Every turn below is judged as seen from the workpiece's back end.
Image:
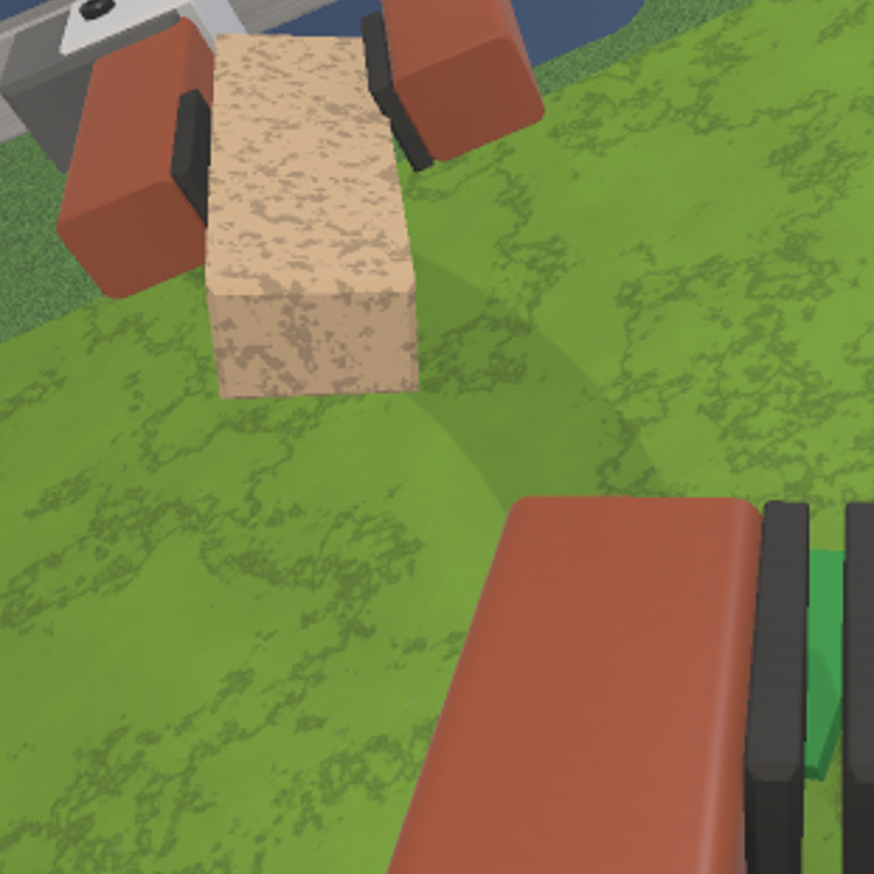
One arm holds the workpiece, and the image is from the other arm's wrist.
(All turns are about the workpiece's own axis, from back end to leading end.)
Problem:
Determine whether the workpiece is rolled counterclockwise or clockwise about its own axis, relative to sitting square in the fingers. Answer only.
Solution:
Counterclockwise
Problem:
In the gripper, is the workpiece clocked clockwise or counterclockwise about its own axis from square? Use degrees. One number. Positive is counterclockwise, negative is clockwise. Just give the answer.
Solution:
26
